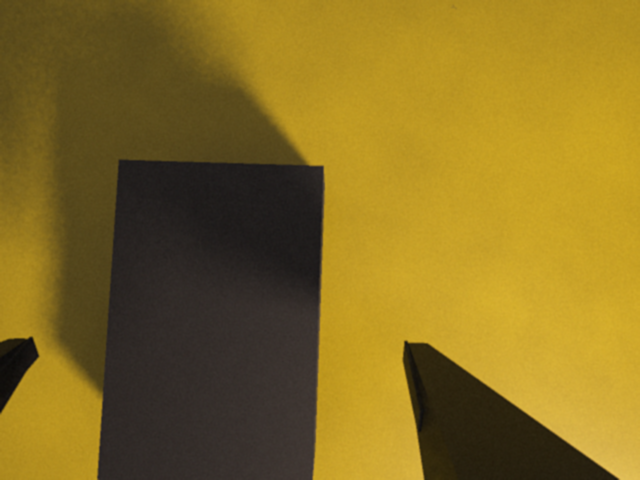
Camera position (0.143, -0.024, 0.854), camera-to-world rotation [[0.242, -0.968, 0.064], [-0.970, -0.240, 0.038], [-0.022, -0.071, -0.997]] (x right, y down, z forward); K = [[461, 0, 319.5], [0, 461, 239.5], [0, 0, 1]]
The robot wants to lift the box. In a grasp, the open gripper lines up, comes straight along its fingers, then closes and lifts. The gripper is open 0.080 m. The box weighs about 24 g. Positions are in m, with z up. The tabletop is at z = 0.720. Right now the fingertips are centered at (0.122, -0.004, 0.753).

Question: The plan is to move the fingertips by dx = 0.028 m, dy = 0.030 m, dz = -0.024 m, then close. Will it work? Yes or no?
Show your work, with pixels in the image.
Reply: Open fingertips: (18, 207) and (305, 208)
Their height above the table: 0.009 m
Way in: a finger hits the box at (303, 249).
Answer: No

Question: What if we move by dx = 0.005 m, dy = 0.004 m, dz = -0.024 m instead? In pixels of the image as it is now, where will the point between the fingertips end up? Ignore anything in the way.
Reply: (229, 312)

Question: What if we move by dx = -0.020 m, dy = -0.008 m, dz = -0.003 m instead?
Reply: (233, 444)

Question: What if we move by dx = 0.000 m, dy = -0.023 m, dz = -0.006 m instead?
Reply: (320, 369)
